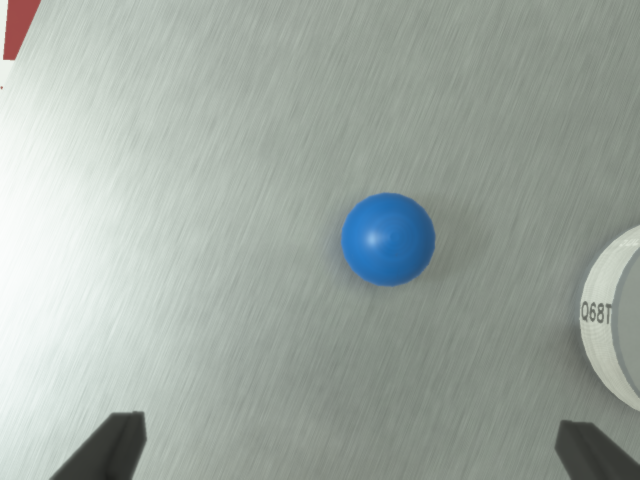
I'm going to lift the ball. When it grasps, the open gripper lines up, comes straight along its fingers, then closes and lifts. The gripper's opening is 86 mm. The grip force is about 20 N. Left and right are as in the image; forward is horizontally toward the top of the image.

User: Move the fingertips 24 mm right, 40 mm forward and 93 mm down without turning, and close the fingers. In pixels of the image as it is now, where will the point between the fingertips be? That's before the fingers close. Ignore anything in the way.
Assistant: (398, 251)

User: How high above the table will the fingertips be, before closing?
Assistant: 32 mm

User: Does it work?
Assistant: No.

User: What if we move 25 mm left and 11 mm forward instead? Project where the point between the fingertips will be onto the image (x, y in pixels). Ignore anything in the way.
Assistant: (232, 376)

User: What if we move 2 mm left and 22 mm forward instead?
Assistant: (340, 321)
